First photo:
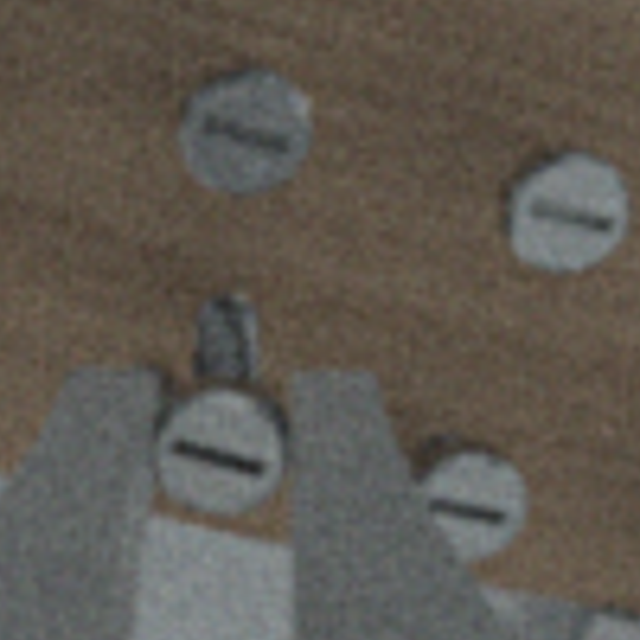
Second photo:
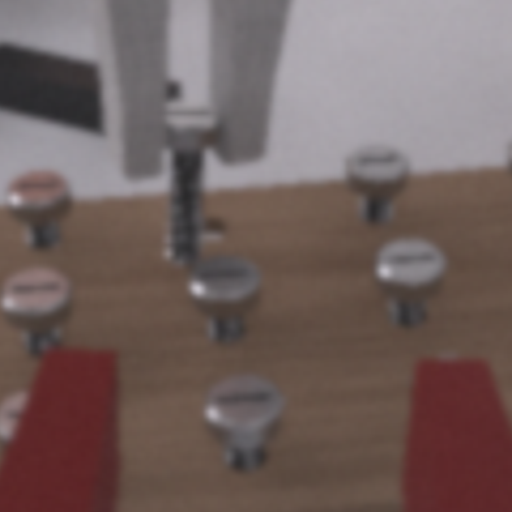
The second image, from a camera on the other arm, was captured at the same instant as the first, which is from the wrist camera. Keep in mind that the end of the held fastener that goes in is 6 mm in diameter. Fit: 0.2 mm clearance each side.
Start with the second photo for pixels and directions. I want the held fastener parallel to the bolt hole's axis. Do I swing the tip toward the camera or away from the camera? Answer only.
away
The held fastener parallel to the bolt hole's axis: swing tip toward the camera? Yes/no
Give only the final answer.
no
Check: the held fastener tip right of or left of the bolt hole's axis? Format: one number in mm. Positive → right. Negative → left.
-4.9
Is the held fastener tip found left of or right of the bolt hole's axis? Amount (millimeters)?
left, 4.9 mm
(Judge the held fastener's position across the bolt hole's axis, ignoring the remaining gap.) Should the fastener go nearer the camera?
No
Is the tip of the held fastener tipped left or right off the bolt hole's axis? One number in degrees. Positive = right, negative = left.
-4
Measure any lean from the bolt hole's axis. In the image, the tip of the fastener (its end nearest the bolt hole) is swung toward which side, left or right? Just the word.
left
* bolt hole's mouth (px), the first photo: [146, 392]
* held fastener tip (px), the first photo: [229, 322]
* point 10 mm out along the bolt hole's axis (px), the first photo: [149, 433]
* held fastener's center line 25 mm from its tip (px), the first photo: [220, 441]
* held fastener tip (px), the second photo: [184, 258]
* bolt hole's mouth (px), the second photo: [211, 227]
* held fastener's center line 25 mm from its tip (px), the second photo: [187, 128]
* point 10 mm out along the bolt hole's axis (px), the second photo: [209, 181]
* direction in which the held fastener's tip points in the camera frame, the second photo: [-0.01, 0.92, 0.40]
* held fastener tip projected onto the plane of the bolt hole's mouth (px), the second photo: [185, 260]
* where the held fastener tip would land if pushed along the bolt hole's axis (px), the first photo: [228, 320]
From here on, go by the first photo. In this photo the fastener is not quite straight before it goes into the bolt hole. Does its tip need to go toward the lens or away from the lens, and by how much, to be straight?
Away from the lens, 3°
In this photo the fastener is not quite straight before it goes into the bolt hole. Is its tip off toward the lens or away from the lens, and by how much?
Toward the lens, 3°
